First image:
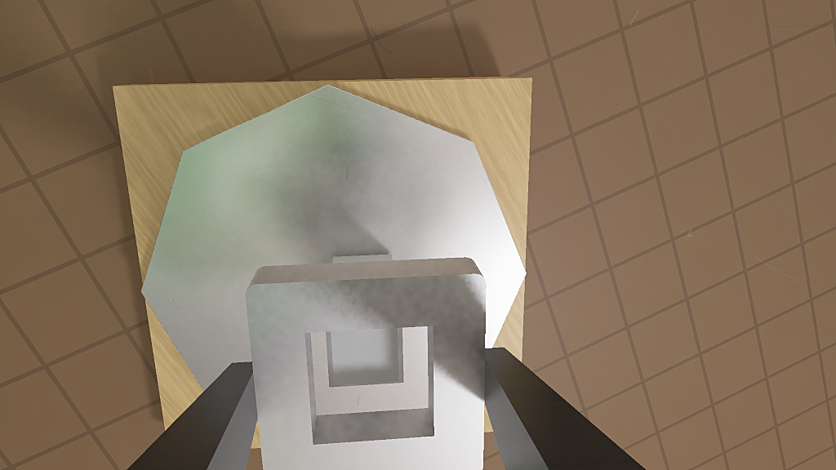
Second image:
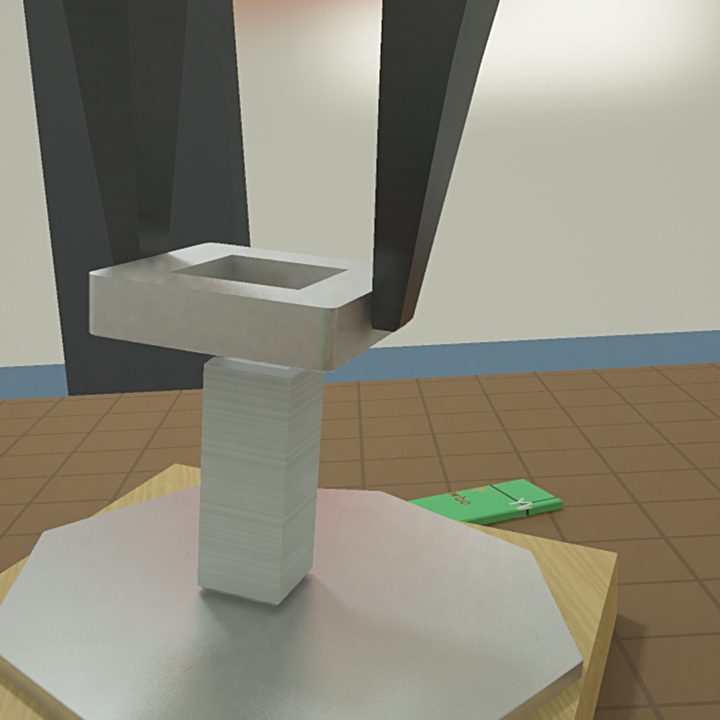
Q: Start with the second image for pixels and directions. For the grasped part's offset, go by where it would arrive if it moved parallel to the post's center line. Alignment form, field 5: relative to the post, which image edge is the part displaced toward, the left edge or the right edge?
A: Left edge
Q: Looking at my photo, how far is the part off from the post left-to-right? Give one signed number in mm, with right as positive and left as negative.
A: -2 mm
